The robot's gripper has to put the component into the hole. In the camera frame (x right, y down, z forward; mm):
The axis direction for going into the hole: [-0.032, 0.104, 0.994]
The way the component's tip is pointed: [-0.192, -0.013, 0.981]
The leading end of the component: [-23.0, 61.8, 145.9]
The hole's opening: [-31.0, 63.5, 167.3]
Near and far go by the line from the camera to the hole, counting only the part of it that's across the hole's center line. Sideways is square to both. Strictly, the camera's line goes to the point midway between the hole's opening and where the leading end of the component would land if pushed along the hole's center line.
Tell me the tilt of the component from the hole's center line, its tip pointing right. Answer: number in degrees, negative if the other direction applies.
-11
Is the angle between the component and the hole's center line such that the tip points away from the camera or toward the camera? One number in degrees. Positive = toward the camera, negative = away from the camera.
2
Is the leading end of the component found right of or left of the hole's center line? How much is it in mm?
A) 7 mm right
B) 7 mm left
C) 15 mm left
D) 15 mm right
A
